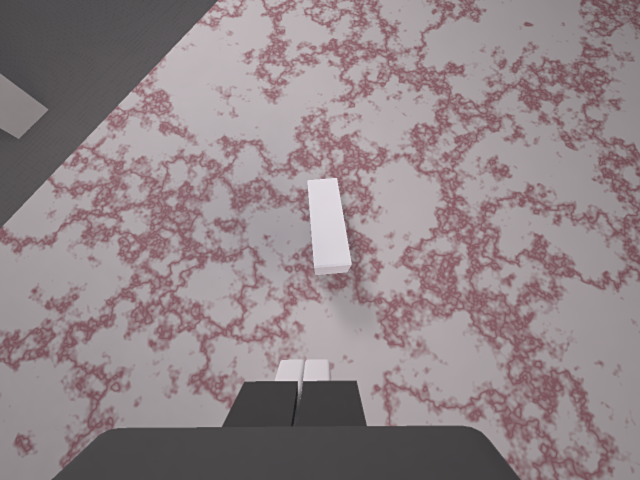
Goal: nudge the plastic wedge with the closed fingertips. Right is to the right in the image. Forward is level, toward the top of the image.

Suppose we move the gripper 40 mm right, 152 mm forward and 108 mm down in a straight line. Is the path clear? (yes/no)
no
